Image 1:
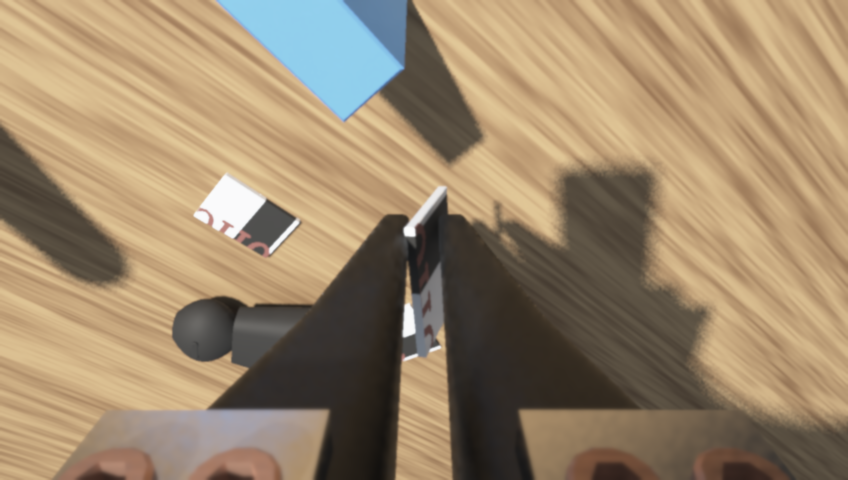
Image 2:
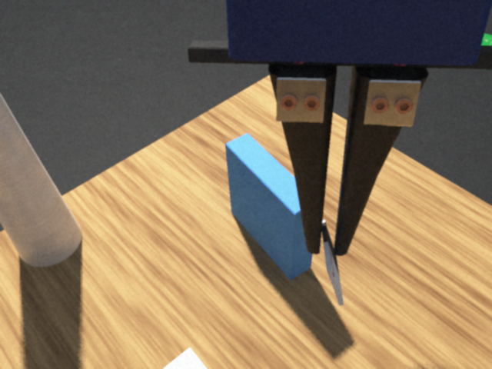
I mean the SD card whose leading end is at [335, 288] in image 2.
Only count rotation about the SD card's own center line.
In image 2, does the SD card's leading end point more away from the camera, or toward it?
Toward
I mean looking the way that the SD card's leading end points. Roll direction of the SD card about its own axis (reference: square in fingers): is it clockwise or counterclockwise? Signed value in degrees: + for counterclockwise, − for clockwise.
-17.8
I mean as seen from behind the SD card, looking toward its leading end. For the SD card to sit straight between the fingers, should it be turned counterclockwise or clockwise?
Counterclockwise
